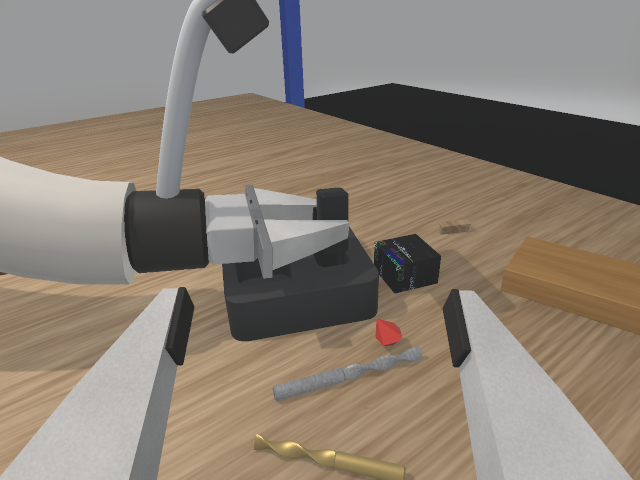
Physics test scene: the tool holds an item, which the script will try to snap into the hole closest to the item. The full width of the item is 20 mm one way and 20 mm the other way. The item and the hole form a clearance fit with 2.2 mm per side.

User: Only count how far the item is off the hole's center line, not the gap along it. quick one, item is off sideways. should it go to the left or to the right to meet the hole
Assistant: to the left
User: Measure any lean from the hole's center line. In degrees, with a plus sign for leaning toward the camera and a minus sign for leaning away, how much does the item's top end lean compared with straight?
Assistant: -6°
